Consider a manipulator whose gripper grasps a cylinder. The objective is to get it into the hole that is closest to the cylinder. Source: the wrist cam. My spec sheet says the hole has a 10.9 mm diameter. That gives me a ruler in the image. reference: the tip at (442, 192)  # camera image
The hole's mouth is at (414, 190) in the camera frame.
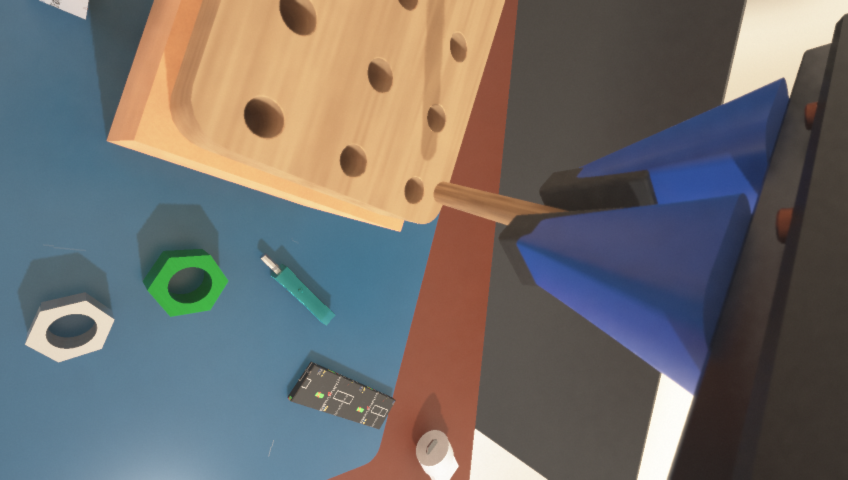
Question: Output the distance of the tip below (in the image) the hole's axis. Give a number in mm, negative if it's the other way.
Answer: -0.6
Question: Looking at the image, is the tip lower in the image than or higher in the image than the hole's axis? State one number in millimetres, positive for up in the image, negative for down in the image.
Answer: 0.6
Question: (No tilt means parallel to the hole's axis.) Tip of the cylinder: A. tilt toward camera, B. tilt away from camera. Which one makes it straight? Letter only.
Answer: A
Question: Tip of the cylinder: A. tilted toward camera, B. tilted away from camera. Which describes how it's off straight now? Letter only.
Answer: B
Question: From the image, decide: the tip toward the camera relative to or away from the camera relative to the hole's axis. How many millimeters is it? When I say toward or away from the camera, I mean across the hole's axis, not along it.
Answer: Away, 5.8 mm
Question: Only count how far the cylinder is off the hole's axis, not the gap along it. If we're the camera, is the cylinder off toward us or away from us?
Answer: away from us
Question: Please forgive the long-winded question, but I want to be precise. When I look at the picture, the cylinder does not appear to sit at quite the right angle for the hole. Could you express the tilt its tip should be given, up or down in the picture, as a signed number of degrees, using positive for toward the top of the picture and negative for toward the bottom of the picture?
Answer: -5°
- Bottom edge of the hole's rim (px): (413, 203)
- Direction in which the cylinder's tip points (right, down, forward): [-0.60, -0.28, 0.75]
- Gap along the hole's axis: 9.8 mm
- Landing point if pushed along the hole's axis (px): (424, 190)
